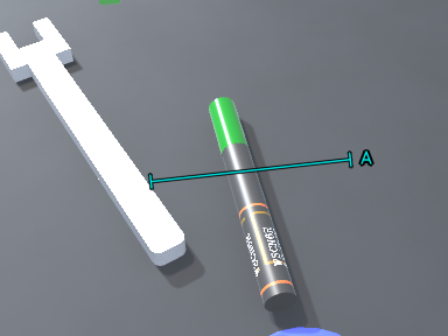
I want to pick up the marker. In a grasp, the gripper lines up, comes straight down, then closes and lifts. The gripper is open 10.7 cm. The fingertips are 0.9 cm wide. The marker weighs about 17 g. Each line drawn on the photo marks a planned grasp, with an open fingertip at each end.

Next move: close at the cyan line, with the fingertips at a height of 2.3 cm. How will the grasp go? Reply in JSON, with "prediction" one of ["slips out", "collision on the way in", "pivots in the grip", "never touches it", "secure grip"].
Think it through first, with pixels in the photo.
Open fingertips: (150, 181) and (350, 159)
Way in: clear.
Between the pads: nothing. They close 0.7 cm short of it.
Answer: {"prediction": "never touches it"}
